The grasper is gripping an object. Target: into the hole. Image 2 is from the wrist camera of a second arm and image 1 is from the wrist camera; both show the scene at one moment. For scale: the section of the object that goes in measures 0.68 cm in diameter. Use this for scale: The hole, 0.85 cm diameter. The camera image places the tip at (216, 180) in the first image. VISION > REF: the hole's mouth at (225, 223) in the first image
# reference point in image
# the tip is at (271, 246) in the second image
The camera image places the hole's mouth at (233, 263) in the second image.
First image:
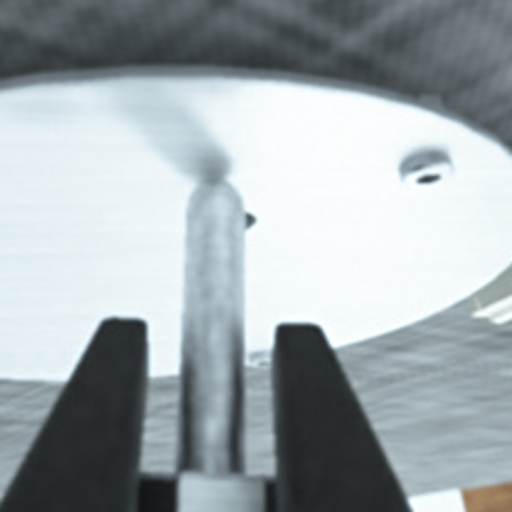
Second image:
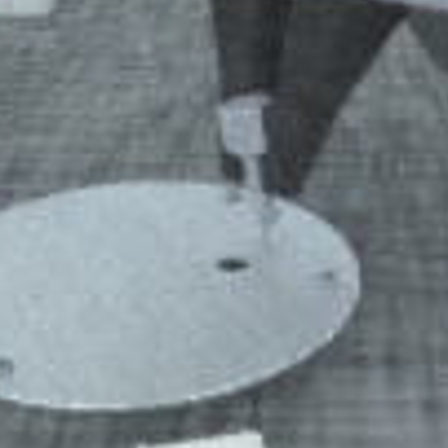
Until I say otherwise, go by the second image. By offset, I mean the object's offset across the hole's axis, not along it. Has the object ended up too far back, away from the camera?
Yes
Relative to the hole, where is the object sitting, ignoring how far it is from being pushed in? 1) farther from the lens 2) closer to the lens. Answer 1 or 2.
1
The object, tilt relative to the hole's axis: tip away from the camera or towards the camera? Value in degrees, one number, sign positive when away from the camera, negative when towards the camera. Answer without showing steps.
-2
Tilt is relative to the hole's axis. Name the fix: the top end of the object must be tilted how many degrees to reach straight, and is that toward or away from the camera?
2 degrees toward the camera
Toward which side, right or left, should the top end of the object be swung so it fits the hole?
right
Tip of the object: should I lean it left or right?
Left.
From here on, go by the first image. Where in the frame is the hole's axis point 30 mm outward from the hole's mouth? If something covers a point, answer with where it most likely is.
(251, 493)
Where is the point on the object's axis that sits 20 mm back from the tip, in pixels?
(212, 370)
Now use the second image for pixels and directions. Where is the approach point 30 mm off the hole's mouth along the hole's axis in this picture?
(229, 157)
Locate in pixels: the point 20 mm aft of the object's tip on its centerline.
(259, 178)
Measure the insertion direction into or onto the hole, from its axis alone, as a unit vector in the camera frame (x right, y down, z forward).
[0.00, 0.86, 0.51]
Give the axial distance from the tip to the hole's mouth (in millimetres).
0 mm
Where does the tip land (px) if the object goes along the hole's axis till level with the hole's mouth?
(271, 247)
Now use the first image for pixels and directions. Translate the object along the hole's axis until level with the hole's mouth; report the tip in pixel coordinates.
(216, 178)
